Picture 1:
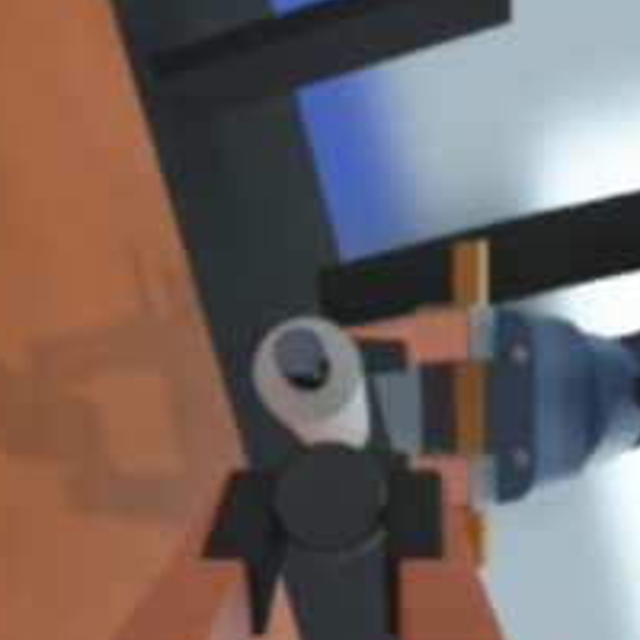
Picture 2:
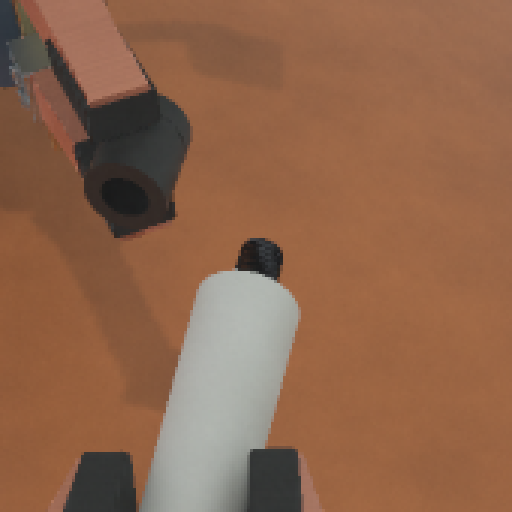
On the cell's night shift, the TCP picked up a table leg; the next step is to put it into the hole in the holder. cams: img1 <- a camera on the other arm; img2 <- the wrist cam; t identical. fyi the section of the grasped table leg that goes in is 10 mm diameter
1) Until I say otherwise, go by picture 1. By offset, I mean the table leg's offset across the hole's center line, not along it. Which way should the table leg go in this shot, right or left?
It should go right.
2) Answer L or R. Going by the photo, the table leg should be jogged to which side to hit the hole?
R
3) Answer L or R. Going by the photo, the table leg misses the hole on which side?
L
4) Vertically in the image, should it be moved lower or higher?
Lower
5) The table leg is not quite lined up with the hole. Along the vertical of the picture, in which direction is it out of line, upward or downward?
Upward
